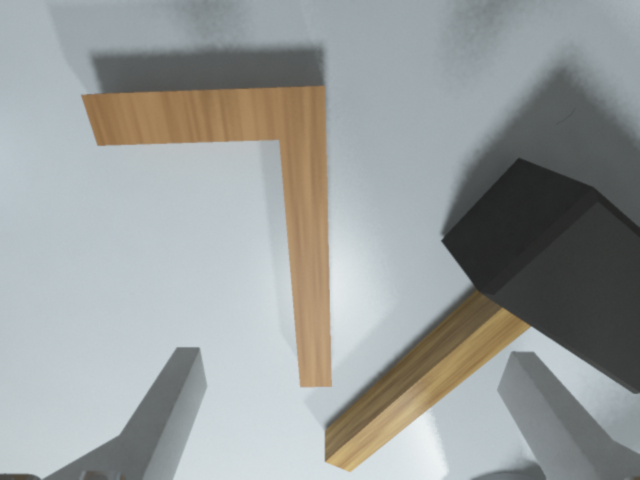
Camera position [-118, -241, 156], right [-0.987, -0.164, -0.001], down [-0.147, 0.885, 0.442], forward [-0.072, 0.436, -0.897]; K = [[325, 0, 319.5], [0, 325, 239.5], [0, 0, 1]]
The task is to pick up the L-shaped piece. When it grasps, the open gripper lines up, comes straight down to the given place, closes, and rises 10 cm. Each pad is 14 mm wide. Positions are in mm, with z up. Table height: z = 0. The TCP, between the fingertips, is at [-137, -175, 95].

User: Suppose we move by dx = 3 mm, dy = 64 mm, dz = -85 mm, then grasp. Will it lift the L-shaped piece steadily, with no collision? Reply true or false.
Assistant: true

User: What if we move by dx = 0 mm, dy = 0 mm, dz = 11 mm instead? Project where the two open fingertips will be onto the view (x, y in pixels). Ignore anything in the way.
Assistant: [188, 405] and [526, 409]

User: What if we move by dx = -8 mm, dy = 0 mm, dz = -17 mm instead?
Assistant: [248, 328] and [501, 331]

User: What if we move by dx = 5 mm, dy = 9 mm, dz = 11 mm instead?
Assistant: [166, 428] and [491, 432]

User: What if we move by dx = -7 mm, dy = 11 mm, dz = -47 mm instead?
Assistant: [258, 297] and [449, 300]

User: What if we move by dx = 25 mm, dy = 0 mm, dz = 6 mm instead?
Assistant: [89, 375] and [416, 379]

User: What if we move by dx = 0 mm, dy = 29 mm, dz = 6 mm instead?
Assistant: [196, 456] and [472, 459]
